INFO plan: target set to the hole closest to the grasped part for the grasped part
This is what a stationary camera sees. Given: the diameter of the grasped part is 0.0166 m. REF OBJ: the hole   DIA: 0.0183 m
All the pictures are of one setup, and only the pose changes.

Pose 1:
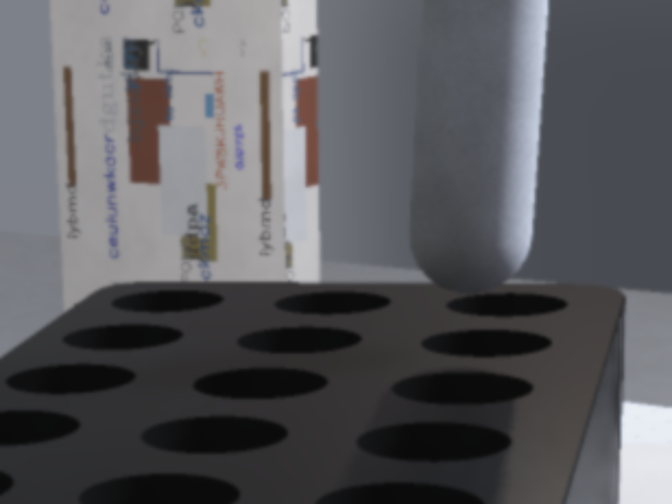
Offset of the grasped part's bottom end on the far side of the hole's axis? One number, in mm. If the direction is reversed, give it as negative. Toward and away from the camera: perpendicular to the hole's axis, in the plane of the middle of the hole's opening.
-3.9

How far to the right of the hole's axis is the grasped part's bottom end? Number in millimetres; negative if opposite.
-2.8
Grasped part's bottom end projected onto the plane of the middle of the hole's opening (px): (466, 349)
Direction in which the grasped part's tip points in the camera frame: [0.02, 0.94, 0.34]

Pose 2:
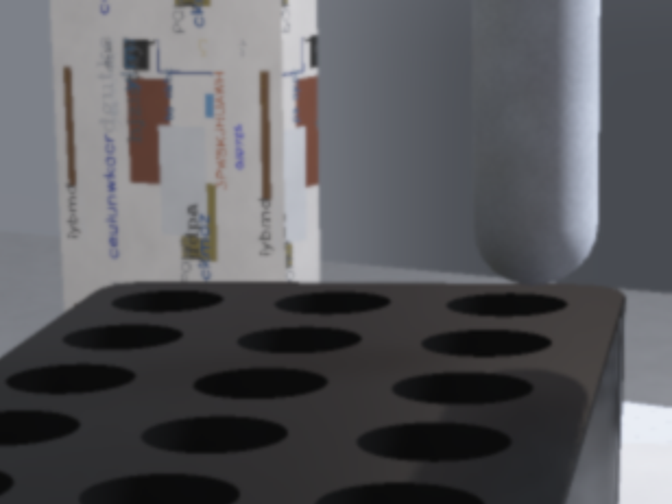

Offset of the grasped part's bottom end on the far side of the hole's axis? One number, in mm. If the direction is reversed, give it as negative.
-4.3

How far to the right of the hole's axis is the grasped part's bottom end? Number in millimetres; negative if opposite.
+6.5
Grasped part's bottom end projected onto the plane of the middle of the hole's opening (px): (533, 349)
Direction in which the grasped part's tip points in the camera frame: [0.06, 0.97, 0.23]

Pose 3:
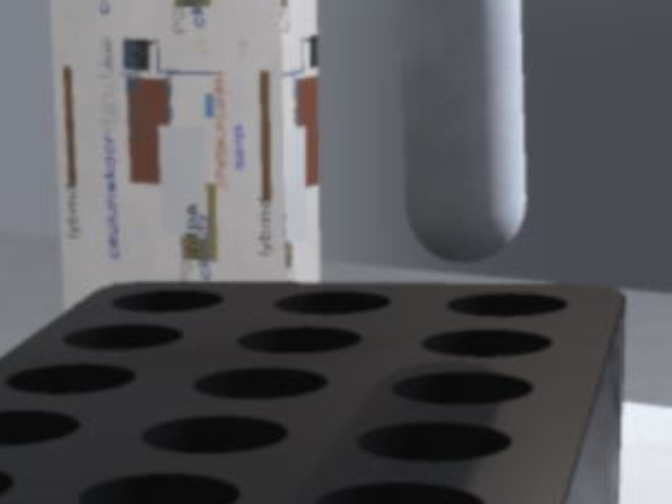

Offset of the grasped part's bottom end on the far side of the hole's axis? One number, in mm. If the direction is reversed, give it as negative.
+4.3

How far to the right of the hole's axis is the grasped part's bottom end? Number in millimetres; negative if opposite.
-2.8
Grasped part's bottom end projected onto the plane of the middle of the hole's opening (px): (466, 336)
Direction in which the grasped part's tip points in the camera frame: [0.11, 0.94, 0.32]

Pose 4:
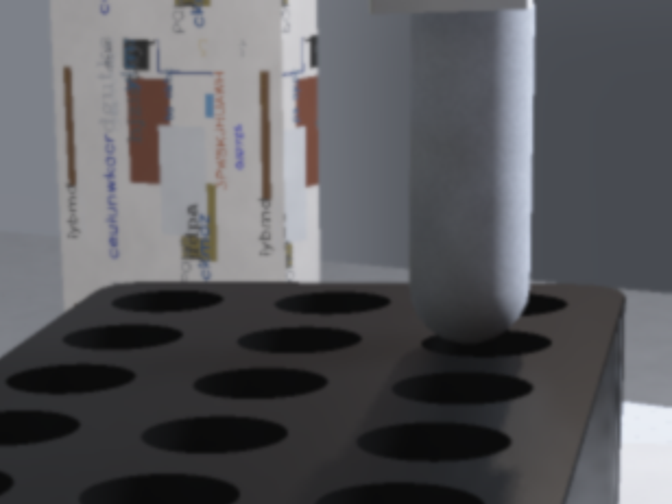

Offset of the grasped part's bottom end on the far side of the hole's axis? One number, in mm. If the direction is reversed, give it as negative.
+0.6

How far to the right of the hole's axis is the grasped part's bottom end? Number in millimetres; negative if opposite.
-2.4
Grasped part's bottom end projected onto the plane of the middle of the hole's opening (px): (468, 342)
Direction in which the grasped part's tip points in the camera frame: [0.06, 0.95, 0.29]

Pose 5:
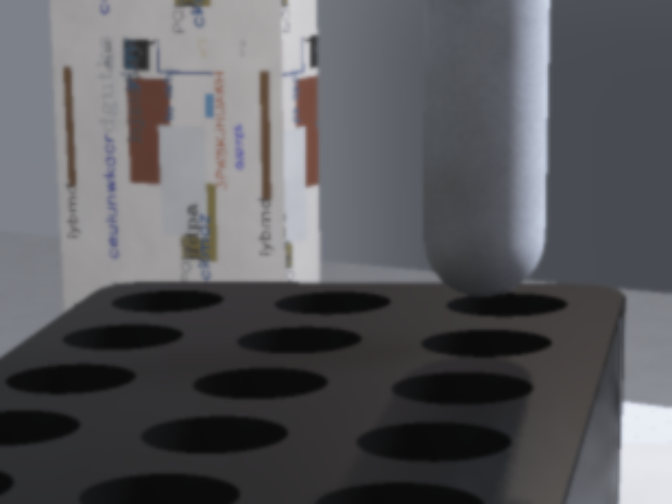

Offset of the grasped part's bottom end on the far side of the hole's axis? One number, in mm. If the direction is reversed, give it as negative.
+0.2

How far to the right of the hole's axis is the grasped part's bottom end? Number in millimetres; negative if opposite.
-0.5
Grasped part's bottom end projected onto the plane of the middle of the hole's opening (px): (482, 342)
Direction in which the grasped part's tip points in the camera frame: [0.06, 0.95, 0.30]

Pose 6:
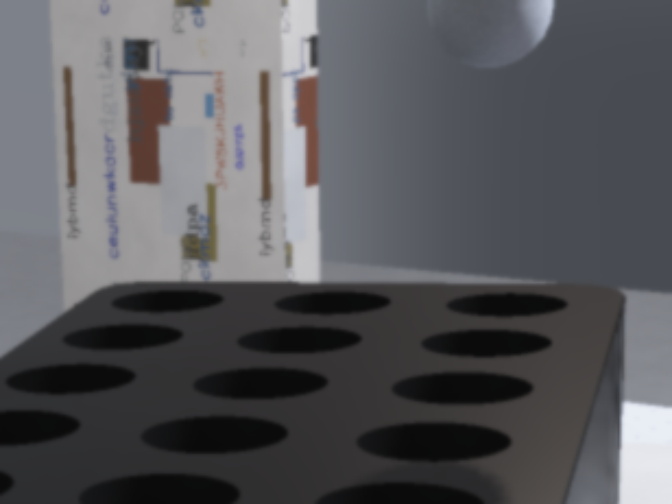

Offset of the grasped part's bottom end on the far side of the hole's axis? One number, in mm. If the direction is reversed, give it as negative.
0.0

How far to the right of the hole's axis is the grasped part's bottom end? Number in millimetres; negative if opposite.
0.0
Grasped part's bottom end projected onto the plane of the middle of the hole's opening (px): (486, 342)
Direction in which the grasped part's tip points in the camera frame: [0.06, 0.95, 0.29]
